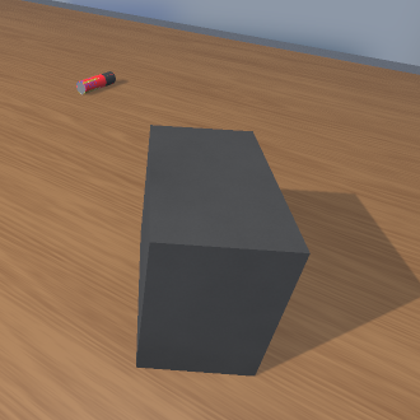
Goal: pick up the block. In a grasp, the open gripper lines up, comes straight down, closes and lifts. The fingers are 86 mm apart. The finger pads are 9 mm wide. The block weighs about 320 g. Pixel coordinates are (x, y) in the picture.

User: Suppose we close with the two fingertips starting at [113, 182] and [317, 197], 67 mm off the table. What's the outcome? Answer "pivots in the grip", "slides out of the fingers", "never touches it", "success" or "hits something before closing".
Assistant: success
